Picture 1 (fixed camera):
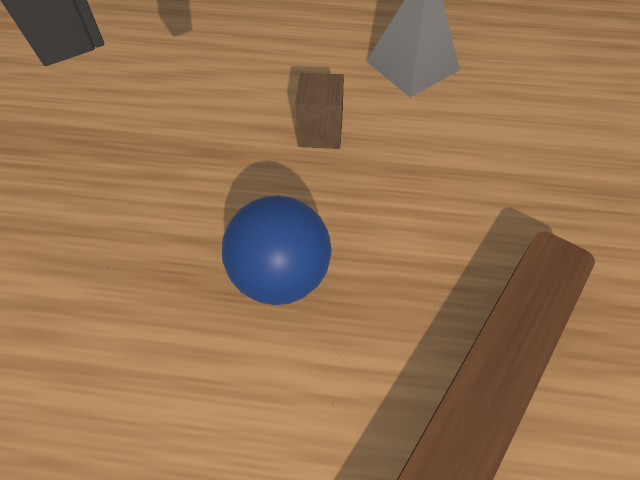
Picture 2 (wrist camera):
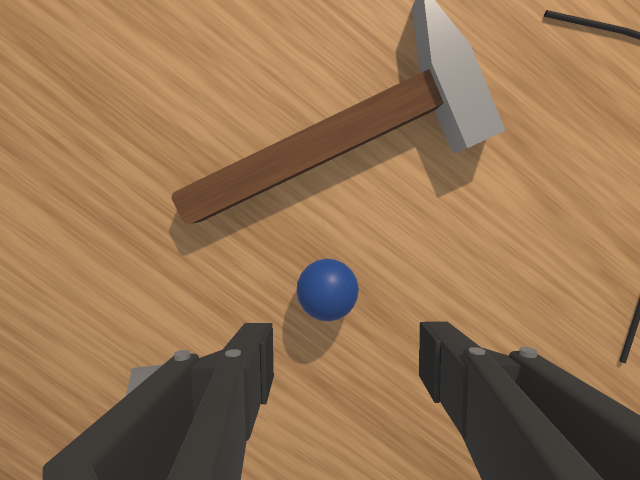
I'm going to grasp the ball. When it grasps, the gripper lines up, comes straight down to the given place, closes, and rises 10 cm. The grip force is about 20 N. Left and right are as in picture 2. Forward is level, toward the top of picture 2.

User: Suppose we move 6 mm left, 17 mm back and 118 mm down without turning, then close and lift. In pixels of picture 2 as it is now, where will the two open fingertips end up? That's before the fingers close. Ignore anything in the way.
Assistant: [286, 307] and [366, 306]

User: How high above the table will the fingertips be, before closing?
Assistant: 26 mm

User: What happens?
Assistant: It's held firmly, and lifts cleanly.

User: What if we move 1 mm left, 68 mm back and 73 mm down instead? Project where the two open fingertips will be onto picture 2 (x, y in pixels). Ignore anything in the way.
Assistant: [288, 409] and [383, 408]

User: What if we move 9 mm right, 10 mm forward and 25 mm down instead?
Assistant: [299, 308] and [424, 307]

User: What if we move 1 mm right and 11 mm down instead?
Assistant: [277, 339] and [413, 338]

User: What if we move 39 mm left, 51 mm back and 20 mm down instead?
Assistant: [197, 437] and [321, 436]
